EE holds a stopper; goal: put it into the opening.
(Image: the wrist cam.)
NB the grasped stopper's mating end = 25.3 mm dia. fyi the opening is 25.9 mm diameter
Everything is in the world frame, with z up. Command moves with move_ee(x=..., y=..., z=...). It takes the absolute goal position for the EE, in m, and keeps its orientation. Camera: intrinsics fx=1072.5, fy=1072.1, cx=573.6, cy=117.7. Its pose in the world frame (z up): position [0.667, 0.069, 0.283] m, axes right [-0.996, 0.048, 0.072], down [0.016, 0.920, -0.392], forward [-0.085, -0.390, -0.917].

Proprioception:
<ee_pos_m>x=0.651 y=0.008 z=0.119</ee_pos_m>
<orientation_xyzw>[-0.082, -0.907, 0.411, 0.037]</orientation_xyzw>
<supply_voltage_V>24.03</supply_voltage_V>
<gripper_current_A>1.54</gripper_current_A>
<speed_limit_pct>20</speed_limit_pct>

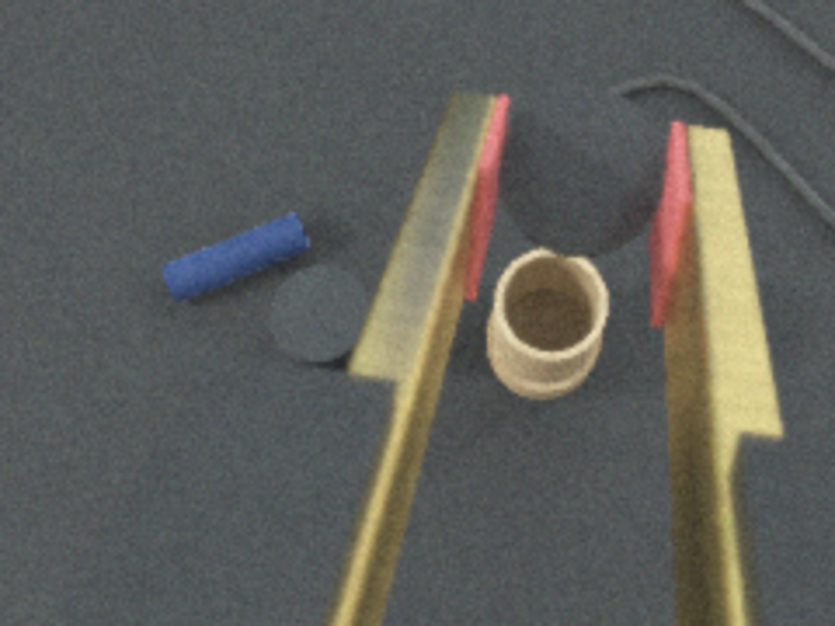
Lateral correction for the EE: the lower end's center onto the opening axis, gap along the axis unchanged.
move_ee(x=0.651, y=0.008, z=0.119)

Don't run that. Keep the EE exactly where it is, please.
move_ee(x=0.651, y=0.008, z=0.119)
